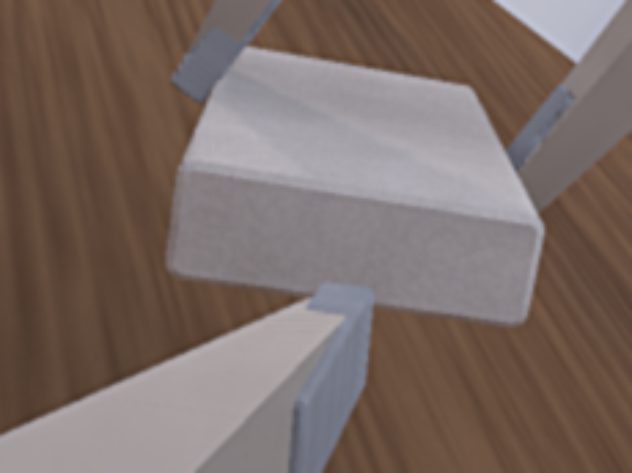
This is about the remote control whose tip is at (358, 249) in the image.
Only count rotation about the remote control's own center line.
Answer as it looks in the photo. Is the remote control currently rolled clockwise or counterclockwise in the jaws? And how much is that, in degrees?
Counterclockwise, 28°
